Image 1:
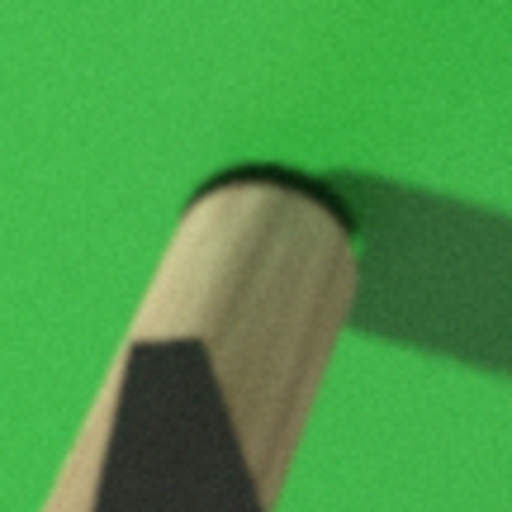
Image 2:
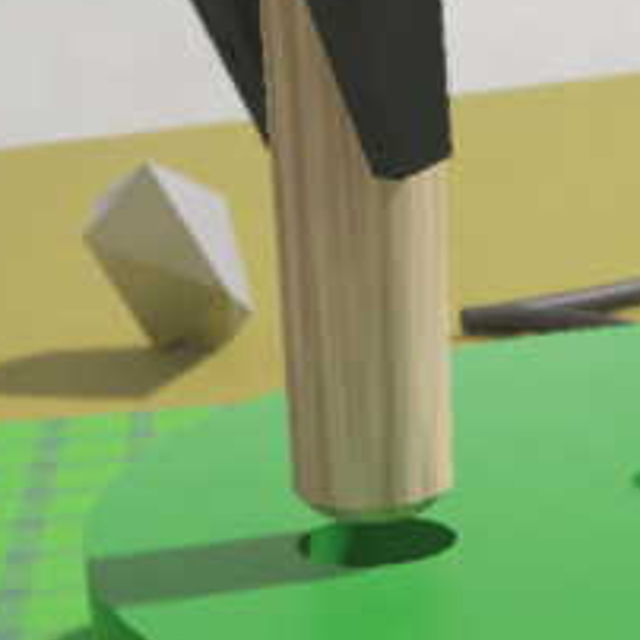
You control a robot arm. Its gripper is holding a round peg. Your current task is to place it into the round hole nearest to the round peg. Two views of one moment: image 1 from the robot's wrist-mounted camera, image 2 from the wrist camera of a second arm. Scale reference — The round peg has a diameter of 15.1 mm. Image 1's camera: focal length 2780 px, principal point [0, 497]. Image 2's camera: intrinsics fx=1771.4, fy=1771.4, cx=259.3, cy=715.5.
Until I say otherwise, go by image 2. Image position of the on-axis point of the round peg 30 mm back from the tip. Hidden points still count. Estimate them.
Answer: [357, 177]
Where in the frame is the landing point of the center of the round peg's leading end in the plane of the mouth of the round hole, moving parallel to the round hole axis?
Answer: [375, 545]
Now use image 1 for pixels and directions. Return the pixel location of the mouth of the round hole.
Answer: [270, 243]
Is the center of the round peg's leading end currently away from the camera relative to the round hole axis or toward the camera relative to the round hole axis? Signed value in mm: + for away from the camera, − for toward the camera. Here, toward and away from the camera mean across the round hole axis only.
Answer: -2
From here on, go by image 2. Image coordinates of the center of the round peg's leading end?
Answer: [373, 504]
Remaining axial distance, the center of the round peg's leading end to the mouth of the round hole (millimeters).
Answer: 4 mm
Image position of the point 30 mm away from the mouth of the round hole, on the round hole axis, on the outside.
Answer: [360, 222]
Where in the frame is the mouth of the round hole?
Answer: [376, 540]
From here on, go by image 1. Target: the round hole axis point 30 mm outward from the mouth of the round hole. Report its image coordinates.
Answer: [183, 449]
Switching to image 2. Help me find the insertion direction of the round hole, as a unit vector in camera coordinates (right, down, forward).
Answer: [0.07, 0.91, 0.40]
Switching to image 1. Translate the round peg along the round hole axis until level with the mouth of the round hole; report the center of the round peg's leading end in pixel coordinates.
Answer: [280, 229]
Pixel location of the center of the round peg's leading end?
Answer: [269, 255]
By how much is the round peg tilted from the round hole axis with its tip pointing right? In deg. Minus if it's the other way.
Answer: 0
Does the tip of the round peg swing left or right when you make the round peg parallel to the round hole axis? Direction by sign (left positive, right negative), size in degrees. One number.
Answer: 0
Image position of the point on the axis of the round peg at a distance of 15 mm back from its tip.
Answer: [227, 355]
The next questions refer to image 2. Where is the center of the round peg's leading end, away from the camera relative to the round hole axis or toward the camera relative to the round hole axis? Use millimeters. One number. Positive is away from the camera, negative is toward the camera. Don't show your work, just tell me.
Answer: -2
